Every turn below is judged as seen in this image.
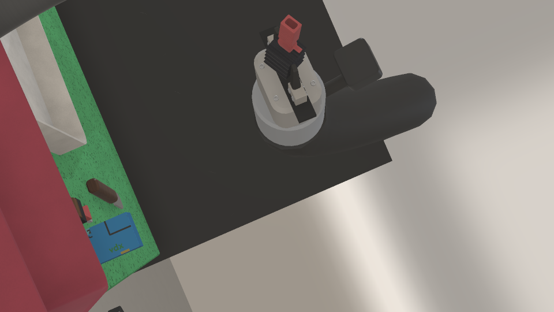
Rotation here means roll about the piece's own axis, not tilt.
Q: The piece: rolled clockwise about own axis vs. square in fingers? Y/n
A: no
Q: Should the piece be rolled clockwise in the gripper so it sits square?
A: yes
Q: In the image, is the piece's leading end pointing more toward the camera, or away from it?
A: toward
